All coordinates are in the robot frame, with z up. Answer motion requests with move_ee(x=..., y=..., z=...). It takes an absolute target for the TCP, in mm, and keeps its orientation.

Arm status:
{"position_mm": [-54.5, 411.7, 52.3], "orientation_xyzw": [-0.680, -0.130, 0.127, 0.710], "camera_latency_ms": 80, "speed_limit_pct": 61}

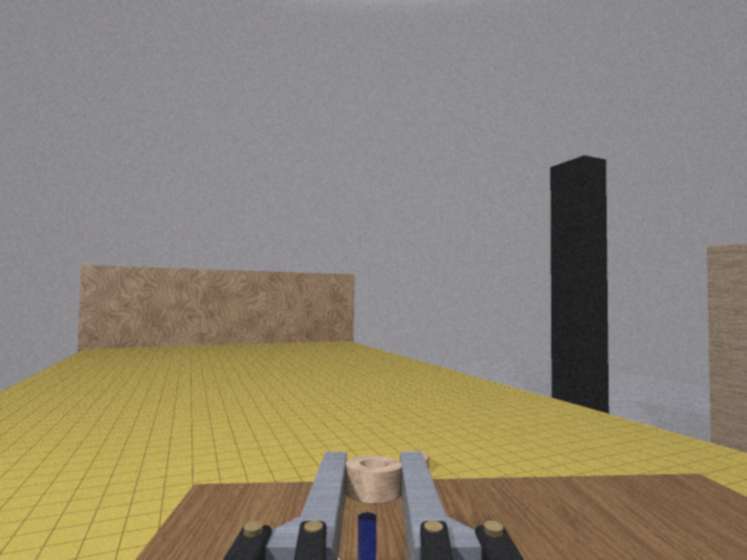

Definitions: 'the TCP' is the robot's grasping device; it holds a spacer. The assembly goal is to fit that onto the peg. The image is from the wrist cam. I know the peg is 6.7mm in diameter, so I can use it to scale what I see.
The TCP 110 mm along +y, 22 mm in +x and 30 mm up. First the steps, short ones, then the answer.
Now at [-54.5, 411.7, 52.3]
Move by [22.0, 110.0, 30.0]
x: -54.5 + 22.0 = -32.5
y: 411.7 + 110.0 = 521.7
z: 52.3 + 30.0 = 82.3
Final answer: move_ee(x=-32.5, y=521.7, z=82.3)

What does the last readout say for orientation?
[-0.680, -0.130, 0.127, 0.710]

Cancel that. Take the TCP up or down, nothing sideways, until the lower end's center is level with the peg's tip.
move_ee(x=-54.5, y=411.7, z=45.3)
